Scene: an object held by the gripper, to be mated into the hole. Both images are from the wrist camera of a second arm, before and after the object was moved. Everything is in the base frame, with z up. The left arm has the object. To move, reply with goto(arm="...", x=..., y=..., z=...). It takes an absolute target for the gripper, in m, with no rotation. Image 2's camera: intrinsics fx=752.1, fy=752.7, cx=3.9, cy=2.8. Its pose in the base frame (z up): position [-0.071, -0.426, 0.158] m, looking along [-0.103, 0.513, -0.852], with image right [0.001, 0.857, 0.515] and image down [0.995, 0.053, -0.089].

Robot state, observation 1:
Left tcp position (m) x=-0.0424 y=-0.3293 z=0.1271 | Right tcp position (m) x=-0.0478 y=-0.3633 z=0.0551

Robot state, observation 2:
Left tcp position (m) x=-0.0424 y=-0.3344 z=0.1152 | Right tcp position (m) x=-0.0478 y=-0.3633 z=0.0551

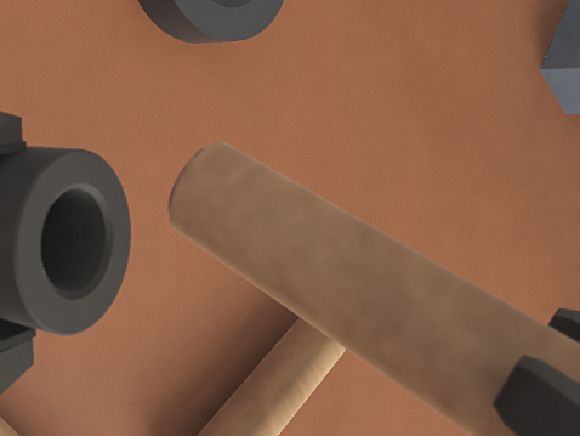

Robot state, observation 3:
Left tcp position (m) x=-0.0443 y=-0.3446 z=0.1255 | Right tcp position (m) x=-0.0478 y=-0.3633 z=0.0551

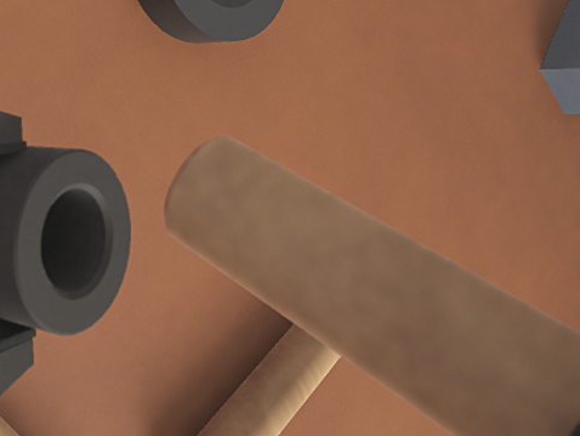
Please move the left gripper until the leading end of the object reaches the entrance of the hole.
goto(arm="left", x=-0.0338, y=-0.3474, z=0.1047)
